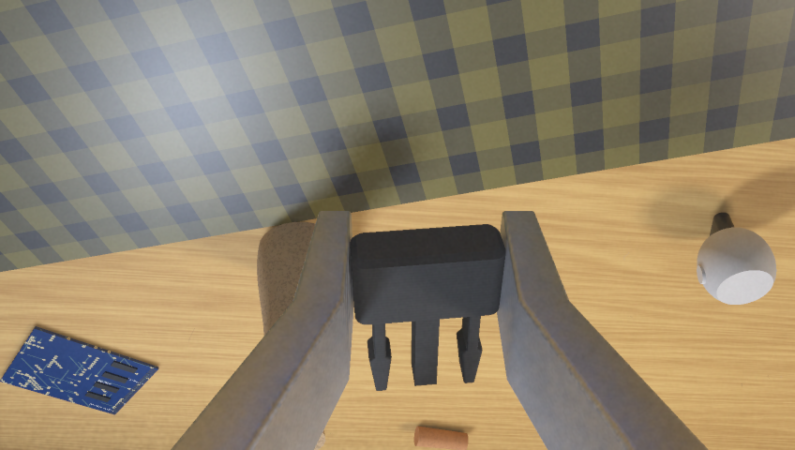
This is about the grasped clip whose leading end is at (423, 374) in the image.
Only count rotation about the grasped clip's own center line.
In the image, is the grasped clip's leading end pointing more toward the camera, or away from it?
Away
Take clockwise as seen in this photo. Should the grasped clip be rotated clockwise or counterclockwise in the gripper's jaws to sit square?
Clockwise
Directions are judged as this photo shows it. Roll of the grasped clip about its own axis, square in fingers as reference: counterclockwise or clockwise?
Counterclockwise
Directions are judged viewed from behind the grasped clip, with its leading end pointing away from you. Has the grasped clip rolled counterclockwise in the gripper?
Yes
